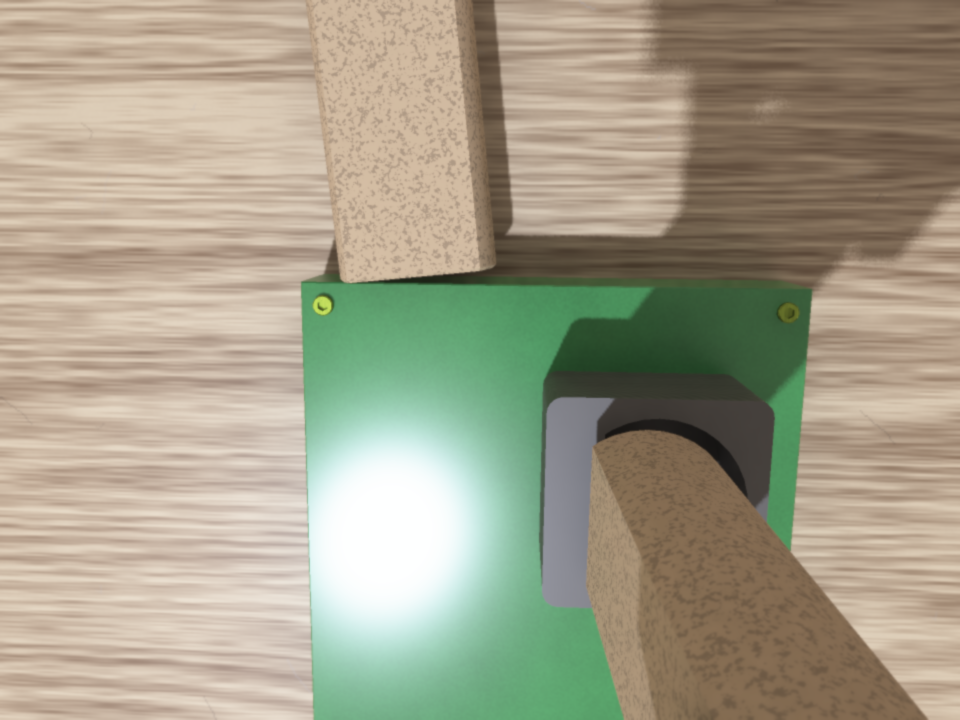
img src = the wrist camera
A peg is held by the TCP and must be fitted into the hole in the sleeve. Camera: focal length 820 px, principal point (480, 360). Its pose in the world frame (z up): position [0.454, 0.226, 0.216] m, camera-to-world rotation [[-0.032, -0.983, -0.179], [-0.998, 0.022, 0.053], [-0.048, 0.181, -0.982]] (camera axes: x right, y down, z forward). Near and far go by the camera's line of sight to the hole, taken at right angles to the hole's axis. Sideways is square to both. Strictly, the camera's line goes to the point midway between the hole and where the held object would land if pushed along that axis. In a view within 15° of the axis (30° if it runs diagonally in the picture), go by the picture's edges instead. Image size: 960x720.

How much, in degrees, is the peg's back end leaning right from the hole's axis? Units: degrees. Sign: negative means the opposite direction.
2

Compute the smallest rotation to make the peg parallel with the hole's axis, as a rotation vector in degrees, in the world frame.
[-4, 4, 0]

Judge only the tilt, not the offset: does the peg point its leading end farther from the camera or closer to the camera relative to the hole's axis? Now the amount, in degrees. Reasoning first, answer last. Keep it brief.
Leading end at (640, 516)
50 mm back along its center line: (714, 665)
If it were straight, that would be at (691, 644)
The difference has a component of 28.7 px farther from the camera
At about 6.42 px/mm, that's 28.7 / 6.42 = 4.5 mm
Its back end leans asin(4.5 / 50) = 5° that way, so its leading end points closer to the camera
=> closer, 5 degrees

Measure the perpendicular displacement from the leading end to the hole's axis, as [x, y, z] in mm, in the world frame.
[0.0, -3.7, 0.0]
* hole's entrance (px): (655, 507)
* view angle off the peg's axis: 28 degrees
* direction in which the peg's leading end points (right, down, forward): [-0.02, -0.25, 0.97]
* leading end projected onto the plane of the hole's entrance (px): (637, 507)
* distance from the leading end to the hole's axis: 3.7 mm
